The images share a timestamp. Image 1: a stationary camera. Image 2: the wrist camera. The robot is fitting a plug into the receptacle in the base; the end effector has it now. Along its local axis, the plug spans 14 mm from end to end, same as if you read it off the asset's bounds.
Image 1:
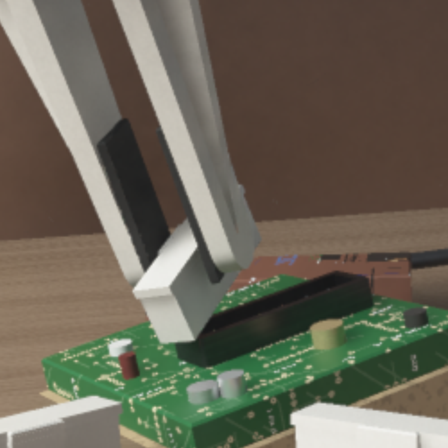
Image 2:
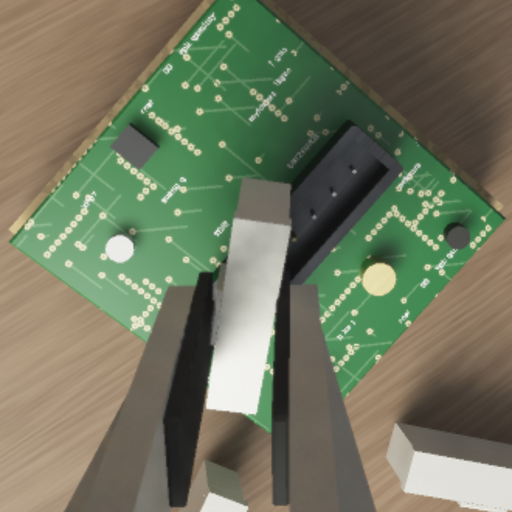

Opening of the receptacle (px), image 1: [270, 303]
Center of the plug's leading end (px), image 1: [213, 290]
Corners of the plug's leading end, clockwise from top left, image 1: [230, 244], [262, 240], [195, 341], [161, 344]
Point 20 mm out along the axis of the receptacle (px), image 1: [253, 216]
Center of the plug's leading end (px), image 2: [252, 269]
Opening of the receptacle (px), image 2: [305, 231]
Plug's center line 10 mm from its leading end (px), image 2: [247, 305]
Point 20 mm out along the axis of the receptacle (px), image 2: [316, 271]
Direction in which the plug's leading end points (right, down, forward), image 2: [-0.01, -0.41, 0.91]
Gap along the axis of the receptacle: 5.8 mm
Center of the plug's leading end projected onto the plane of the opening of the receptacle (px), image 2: [251, 258]
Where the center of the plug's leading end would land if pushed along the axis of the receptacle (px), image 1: [218, 315]

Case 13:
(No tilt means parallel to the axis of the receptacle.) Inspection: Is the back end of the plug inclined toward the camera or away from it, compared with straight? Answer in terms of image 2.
The back end is inclined 14° away from the camera.

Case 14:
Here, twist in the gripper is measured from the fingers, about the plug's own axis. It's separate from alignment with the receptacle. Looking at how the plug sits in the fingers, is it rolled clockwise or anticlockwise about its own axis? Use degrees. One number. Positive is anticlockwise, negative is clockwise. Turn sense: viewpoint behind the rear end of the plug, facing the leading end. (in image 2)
-9

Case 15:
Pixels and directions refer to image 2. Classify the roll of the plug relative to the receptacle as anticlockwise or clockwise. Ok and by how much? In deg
Anticlockwise, 33 degrees

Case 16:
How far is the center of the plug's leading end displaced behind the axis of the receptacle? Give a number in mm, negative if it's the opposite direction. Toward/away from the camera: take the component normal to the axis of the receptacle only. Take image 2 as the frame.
3.6

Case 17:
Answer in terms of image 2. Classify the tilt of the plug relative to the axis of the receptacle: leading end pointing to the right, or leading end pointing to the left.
Right

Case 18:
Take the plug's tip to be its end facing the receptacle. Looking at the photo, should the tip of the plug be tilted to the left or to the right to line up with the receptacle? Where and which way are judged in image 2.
To the left.

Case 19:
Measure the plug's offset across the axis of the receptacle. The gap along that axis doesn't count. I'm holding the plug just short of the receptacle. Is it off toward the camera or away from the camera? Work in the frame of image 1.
It's off toward the camera.
